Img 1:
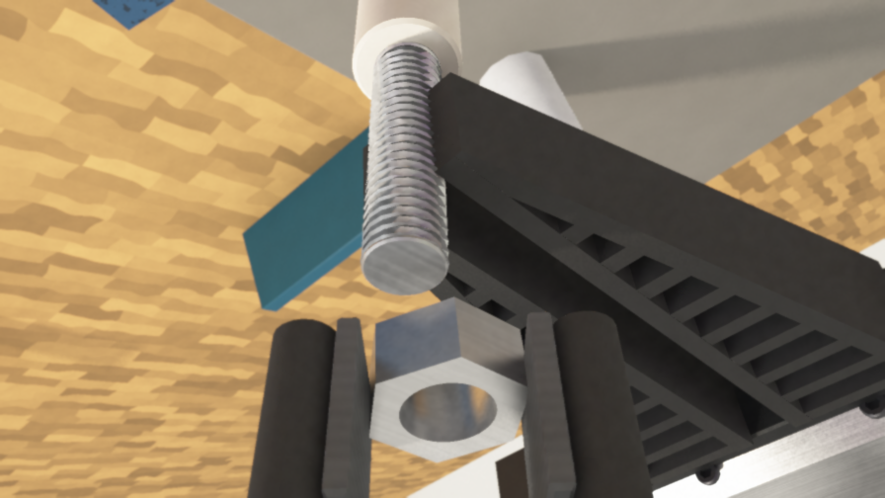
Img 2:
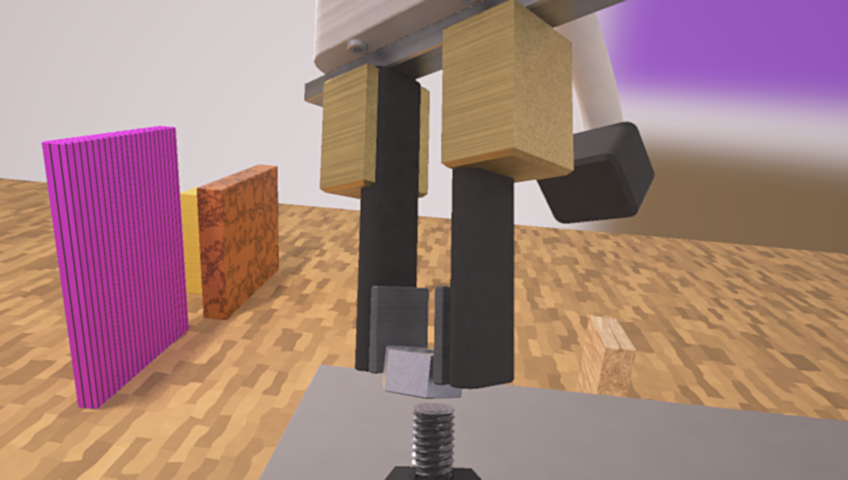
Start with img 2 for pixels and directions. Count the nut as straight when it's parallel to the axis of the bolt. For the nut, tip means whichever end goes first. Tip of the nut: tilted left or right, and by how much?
Left by 5°
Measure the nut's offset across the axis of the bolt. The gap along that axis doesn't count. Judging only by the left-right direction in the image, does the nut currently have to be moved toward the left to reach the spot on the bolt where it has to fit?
No
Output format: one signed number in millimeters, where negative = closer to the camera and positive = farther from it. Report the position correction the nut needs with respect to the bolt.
9.0
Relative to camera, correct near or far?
Far
